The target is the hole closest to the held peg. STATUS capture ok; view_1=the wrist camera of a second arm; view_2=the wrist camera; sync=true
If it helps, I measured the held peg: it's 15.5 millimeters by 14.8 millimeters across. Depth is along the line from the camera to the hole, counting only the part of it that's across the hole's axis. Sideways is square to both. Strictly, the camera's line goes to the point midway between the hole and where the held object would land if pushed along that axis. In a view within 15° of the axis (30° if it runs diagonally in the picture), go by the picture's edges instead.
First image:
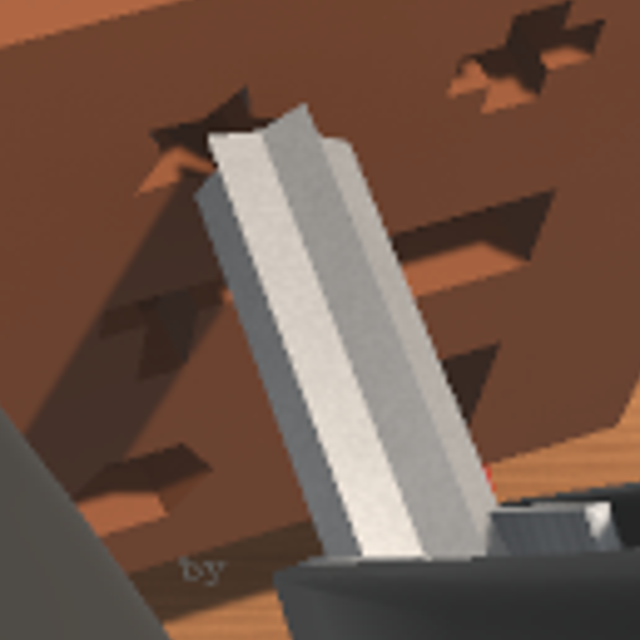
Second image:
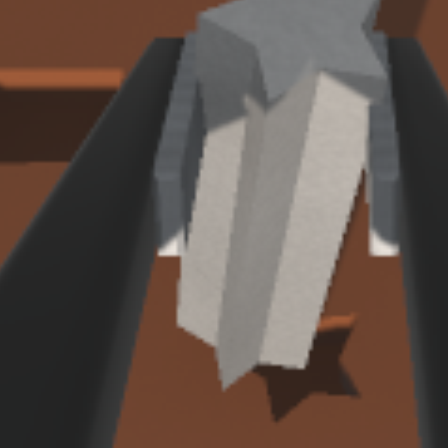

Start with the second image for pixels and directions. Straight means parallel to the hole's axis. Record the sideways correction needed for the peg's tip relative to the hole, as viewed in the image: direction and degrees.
Right, 7°
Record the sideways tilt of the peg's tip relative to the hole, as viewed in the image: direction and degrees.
Left, 7°
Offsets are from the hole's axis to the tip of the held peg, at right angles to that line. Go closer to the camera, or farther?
Closer.
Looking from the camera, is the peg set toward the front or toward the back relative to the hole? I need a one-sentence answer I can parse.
It is set toward the back.
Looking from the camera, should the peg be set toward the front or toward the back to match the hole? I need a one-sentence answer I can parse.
It should be set toward the front.
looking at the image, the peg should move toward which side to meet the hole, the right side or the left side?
the right side
